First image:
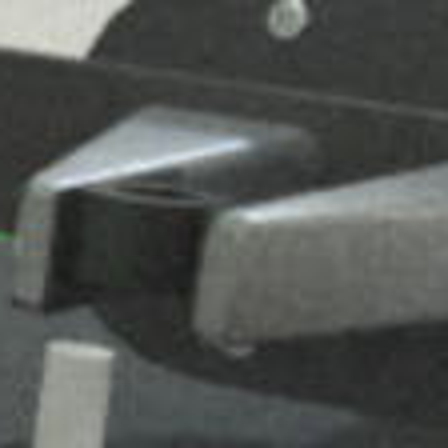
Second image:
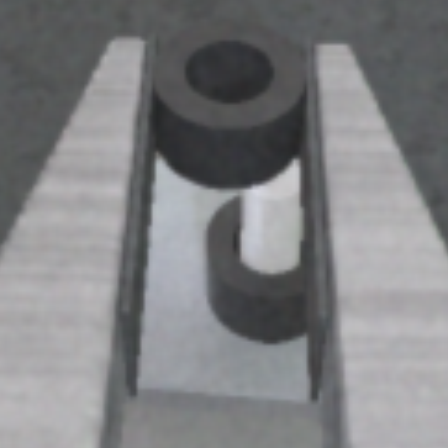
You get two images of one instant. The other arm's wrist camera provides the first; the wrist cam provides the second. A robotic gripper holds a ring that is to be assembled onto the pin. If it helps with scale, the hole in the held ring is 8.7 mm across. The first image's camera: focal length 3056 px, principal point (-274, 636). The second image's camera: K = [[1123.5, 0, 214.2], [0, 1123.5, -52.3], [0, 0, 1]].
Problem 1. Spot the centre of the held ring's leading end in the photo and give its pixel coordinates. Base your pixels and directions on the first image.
(142, 282)
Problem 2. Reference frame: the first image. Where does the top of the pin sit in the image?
(81, 350)
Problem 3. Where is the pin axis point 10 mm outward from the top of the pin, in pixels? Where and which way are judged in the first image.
(95, 252)
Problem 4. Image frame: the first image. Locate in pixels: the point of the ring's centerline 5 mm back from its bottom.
(149, 233)
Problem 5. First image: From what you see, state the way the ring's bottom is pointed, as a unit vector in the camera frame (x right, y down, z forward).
[-0.10, 0.96, 0.28]
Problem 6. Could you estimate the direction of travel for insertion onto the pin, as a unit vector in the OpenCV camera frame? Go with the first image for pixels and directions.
[-0.11, 0.95, 0.28]
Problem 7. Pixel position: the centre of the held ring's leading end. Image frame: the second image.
(228, 134)
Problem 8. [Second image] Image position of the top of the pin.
(273, 174)
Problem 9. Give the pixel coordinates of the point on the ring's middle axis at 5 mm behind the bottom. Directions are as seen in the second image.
(228, 100)
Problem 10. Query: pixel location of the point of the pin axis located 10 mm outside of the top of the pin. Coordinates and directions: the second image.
(276, 109)
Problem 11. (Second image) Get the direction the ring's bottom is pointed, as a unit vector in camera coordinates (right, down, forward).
[-0.01, 0.78, 0.62]
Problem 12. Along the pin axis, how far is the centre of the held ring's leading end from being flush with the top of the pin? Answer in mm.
8 mm
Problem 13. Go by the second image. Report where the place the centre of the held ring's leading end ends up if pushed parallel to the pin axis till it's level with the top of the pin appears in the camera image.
(227, 183)
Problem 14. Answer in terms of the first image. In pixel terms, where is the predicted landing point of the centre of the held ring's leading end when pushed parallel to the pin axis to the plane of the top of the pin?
(131, 357)
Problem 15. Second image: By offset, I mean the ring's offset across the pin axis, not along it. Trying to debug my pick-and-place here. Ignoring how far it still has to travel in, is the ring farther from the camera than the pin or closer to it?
Closer
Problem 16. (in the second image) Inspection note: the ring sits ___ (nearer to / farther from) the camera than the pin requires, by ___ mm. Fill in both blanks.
Nearer to, 1 mm
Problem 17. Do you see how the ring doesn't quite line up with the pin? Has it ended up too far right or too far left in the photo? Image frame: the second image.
It's ended up too far left.
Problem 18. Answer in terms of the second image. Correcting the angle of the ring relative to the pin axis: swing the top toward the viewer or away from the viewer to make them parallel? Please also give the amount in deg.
0°
